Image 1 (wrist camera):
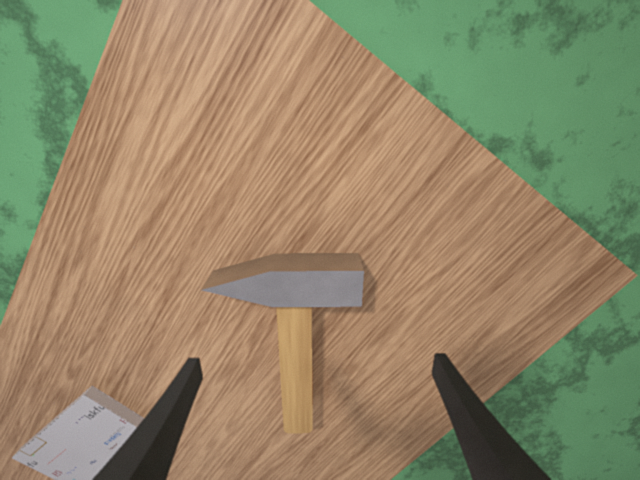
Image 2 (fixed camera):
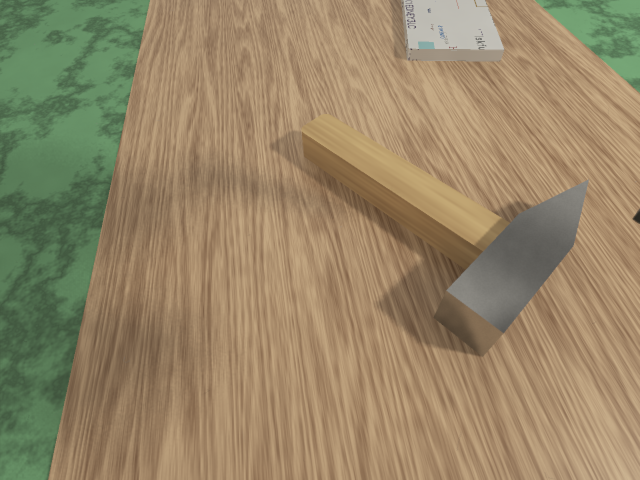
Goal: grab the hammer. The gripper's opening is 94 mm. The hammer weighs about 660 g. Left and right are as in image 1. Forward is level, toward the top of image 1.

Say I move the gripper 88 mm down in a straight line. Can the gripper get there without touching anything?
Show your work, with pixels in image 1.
Path of the gripper's tip: [317, 364] to [316, 265]
Height above the table: 125 mm to 37 mm
Nothing is in the way.
Answer: Yes.
